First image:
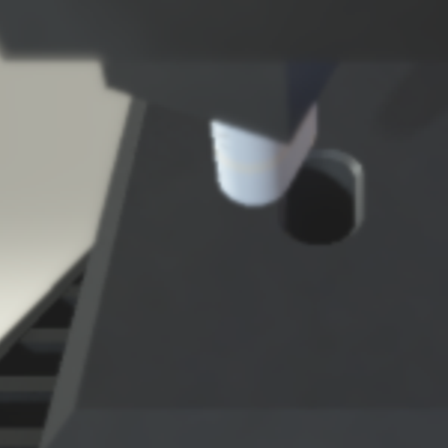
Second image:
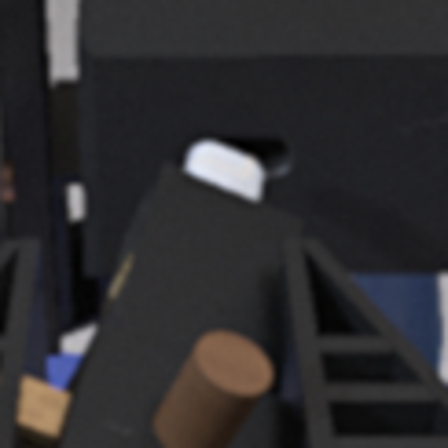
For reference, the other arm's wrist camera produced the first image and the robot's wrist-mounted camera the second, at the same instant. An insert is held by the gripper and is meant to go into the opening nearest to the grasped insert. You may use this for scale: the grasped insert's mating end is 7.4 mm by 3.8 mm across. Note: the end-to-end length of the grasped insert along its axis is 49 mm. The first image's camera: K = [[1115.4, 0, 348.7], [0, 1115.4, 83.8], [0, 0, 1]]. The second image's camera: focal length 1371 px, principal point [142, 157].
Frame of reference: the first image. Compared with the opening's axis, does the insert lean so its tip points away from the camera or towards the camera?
Away

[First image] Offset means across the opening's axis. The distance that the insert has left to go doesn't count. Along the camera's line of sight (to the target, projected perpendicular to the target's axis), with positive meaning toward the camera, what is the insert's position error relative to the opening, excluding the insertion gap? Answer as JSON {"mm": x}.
{"mm": 3}

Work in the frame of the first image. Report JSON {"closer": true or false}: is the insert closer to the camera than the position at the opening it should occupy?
{"closer": true}

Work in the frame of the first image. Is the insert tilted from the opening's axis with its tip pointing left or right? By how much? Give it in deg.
Right, 0.5 degrees

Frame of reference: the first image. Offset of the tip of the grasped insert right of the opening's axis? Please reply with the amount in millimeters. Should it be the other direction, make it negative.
-3

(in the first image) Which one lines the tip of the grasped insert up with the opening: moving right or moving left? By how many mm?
Right, 3 mm

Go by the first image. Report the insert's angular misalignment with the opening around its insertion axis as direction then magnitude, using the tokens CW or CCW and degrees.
CW 22.2

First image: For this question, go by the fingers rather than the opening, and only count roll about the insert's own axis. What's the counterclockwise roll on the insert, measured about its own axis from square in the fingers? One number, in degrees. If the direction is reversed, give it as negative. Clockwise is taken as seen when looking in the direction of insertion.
-22.2
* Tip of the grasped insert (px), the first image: [269, 156]
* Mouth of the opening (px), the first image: [320, 194]
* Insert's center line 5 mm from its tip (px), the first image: [264, 93]
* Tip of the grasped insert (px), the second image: [225, 165]
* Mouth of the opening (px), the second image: [251, 156]
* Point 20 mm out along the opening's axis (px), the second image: [264, 282]
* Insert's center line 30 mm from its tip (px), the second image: [181, 377]
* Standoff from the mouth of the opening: 5 mm
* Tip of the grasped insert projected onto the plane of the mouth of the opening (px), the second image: [223, 134]
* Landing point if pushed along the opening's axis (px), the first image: [273, 228]

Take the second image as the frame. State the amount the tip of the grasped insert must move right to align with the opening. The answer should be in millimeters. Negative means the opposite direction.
3

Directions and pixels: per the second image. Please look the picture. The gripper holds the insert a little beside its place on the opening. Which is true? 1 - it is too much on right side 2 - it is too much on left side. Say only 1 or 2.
2
